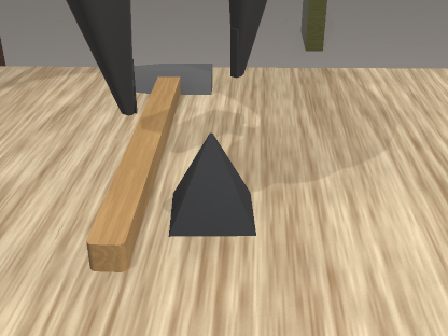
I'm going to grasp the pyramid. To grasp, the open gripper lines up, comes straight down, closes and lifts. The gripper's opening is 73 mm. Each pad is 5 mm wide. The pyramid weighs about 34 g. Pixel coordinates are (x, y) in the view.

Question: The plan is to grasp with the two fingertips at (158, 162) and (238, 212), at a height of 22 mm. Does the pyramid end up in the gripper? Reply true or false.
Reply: false
